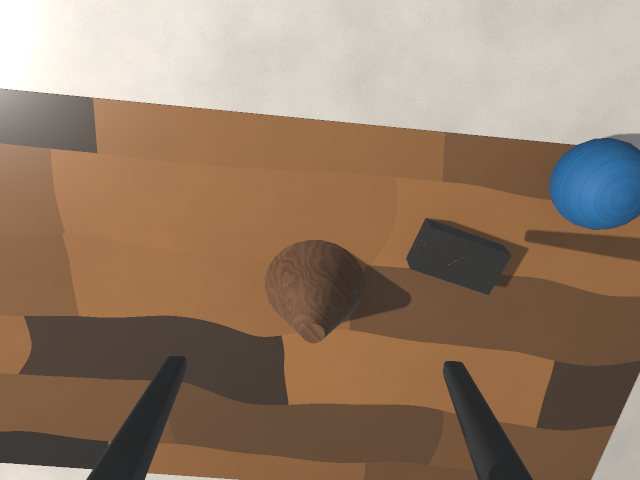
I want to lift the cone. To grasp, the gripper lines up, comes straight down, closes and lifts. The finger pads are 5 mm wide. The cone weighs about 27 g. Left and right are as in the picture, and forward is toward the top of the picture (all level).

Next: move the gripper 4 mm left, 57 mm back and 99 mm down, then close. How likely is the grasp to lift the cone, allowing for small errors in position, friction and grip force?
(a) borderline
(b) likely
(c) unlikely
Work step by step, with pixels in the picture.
Open fingertips: (242, 330) and (377, 333)
Their height above the table: 31 mm
Way in: clear.
The fingers overlap it by 12 mm from their tips.
They meet a corner or a slope.
That's too steep for friction to hold.
Answer: c
